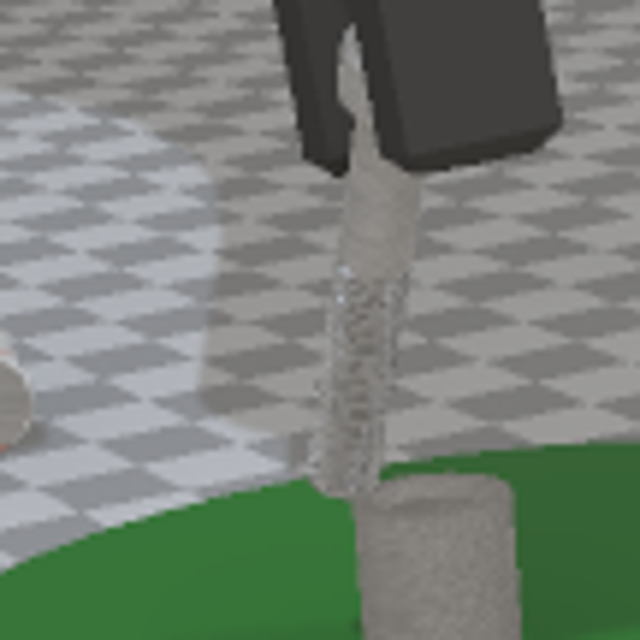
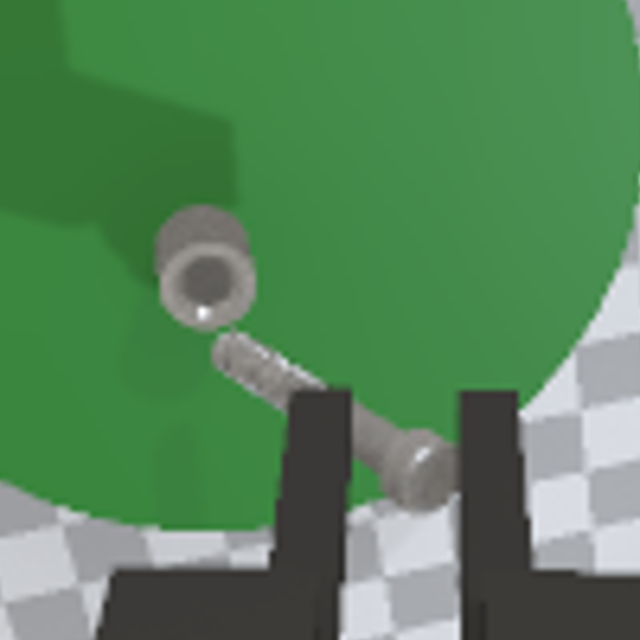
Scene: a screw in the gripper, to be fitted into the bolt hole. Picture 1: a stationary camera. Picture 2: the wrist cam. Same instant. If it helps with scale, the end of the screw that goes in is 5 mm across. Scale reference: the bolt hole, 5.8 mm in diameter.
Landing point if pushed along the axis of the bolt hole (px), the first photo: (345,517)
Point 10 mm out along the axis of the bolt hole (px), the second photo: (215,327)
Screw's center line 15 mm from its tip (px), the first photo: (367,302)
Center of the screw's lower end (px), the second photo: (229,350)
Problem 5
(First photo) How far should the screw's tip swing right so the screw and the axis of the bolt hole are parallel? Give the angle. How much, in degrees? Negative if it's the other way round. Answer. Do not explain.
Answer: 10
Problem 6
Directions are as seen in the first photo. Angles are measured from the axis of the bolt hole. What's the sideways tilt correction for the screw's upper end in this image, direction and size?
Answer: Left, 10°
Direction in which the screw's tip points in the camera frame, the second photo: [-0.64, -0.33, 0.69]
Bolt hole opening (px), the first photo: (431,495)
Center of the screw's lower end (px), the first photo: (342,476)
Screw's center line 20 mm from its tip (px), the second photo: (337,418)
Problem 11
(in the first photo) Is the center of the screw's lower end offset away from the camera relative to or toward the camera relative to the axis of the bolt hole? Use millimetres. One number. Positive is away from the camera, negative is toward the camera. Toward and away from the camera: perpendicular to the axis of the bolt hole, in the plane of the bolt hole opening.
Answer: -4
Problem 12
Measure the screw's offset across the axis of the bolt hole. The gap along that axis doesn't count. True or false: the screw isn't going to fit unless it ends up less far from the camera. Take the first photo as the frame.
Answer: False
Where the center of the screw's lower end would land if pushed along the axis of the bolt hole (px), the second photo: (227,338)
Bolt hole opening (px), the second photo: (208,286)
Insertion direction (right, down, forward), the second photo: [-0.21, -0.45, 0.87]
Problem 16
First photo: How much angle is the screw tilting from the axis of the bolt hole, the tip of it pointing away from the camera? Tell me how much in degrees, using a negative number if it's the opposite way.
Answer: 26
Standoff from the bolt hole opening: 3 mm
